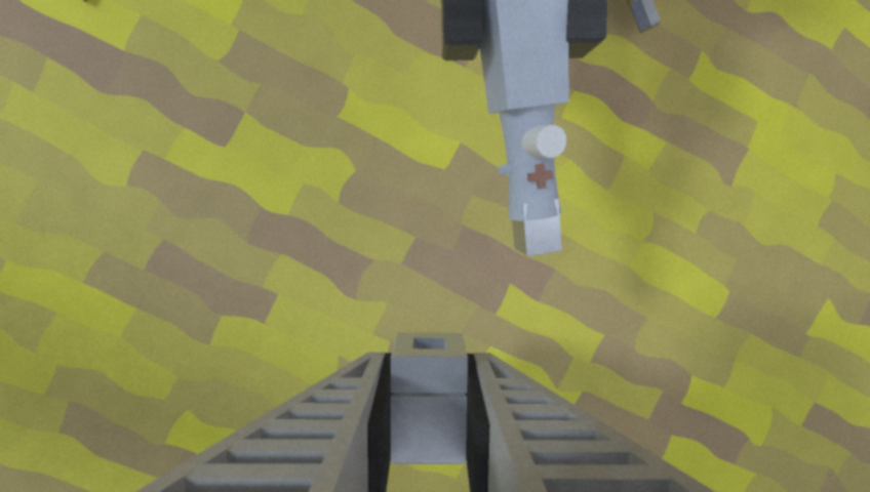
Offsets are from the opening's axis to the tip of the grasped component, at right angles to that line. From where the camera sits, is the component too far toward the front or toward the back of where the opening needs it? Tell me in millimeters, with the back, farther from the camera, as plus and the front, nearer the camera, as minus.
-7.5 mm
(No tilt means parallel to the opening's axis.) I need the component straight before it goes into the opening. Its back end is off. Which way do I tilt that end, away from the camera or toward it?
Away from the camera.
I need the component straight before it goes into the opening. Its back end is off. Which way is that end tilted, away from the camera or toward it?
Toward the camera.
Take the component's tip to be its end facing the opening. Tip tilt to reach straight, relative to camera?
7° toward the camera.
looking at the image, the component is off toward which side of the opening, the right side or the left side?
the right side
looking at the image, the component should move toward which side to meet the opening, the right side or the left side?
the left side
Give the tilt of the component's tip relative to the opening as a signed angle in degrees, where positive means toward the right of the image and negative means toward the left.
+7°
